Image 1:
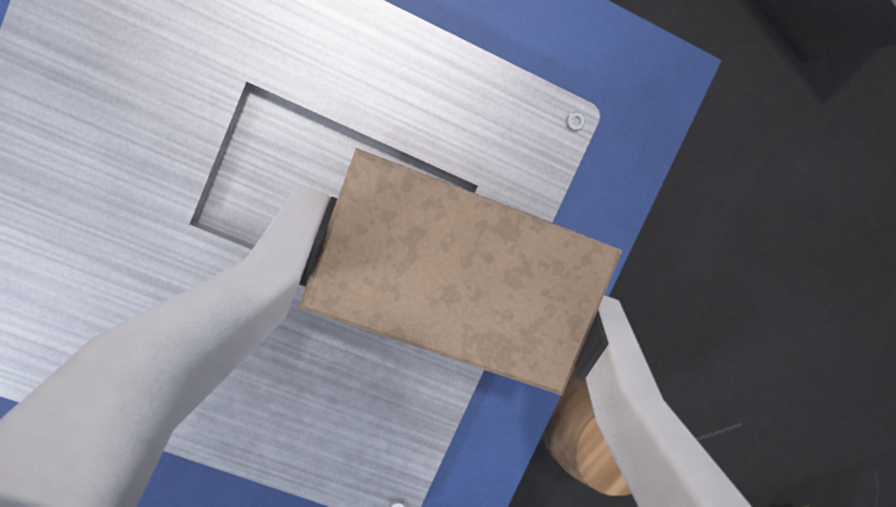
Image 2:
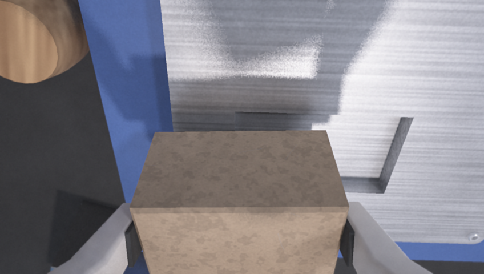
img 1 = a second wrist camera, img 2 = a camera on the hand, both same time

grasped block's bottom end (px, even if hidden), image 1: (442, 251)
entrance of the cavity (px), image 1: (336, 204)
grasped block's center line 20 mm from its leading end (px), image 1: (454, 266)
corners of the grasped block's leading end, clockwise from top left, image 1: (358, 153), (564, 231), (519, 341), (316, 271)
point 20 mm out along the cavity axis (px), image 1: (334, 213)
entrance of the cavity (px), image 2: (315, 156)
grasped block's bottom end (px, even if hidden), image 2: (241, 165)
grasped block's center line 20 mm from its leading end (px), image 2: (240, 211)
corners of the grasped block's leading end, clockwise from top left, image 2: (159, 132), (322, 130), (312, 194), (171, 195)
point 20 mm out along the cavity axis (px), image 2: (326, 198)
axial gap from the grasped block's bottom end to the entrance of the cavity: 6.1 mm
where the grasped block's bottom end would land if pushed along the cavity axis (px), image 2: (241, 154)
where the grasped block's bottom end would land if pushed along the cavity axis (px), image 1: (439, 247)

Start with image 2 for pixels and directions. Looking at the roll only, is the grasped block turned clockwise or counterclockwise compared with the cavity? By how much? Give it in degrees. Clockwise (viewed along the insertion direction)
3° counterclockwise

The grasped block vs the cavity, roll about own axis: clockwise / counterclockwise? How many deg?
3° counterclockwise

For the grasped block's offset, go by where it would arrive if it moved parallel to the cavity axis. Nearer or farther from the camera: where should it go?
farther

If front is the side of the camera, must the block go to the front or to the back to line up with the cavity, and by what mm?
To the back, 4.5 mm.

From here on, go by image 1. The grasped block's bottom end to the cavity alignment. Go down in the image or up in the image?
up

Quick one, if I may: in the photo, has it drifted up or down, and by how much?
Down, 10.4 mm
